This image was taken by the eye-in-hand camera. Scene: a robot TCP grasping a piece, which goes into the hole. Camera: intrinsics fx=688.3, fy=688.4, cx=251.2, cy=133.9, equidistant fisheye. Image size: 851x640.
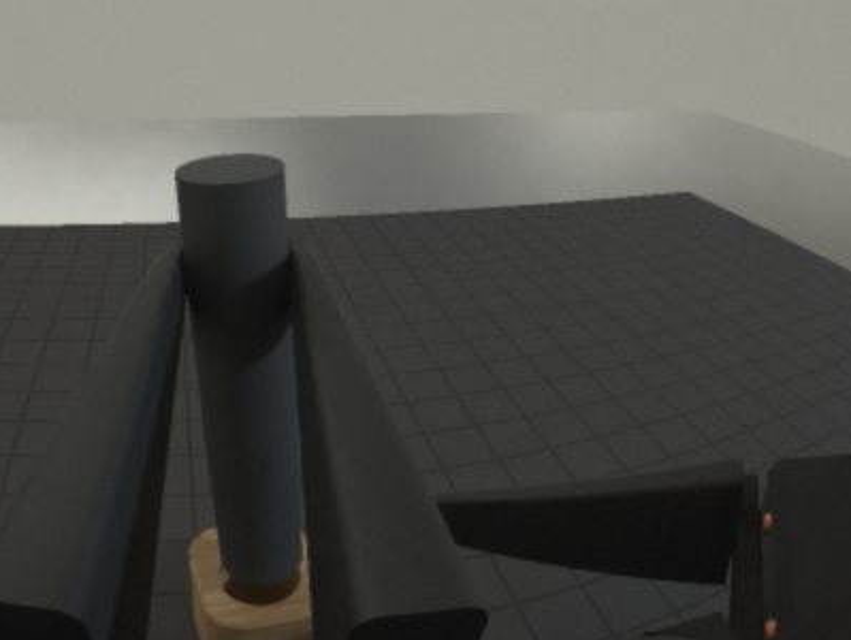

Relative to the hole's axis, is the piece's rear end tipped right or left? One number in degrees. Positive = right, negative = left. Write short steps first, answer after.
Bottom at (261, 555)
50 mm back along its center line: (248, 405)
If it were straight, that would be at (263, 404)
The difference has a component of 14.9 px left
At about 4.56 px/mm, that's 14.9 / 4.56 = 3.3 mm
Its rear end leans asin(3.3 / 50) = 4° that way, so its bottom points right
Answer: -4

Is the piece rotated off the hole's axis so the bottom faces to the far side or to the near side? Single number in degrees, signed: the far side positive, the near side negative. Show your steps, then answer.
Bottom at (261, 555)
50 mm back along its center line: (248, 405)
If it were straight, that would be at (263, 404)
The difference has a component of 0.1 px to the far side
At about 2.57 px/mm, that's 0.1 / 2.57 = 0.0 mm
Its rear end leans asin(0.0 / 50) = 0° that way
Answer: 0

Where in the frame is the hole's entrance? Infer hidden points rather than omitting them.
(259, 575)

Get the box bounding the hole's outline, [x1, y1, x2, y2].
[218, 547, 300, 605]

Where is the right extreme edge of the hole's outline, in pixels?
(300, 575)

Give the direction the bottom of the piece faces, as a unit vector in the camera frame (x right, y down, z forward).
[0.07, 0.97, 0.22]

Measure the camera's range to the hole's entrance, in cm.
19.3 cm

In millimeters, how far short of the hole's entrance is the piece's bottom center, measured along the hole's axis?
7.5 mm

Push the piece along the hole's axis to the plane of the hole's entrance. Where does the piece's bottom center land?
(261, 573)
